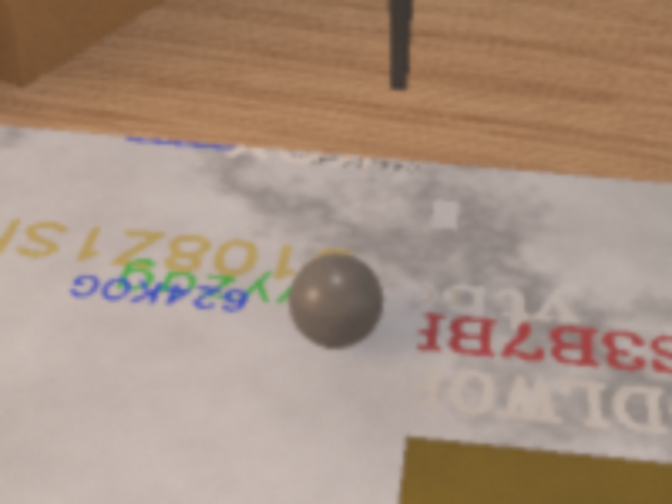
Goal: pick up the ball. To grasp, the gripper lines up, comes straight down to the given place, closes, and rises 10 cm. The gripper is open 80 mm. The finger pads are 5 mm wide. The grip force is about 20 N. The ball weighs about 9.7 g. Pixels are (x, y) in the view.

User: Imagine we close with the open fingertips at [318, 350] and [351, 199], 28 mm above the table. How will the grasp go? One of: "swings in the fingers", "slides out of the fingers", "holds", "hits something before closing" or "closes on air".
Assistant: slides out of the fingers
